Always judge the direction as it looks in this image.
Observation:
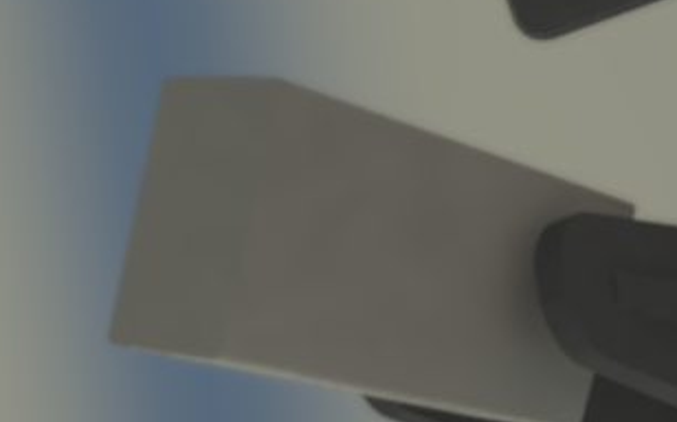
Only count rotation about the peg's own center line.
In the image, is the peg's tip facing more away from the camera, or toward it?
Toward
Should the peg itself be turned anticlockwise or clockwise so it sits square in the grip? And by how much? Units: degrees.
23 degrees anticlockwise
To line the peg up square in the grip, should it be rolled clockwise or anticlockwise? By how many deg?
23 degrees anticlockwise
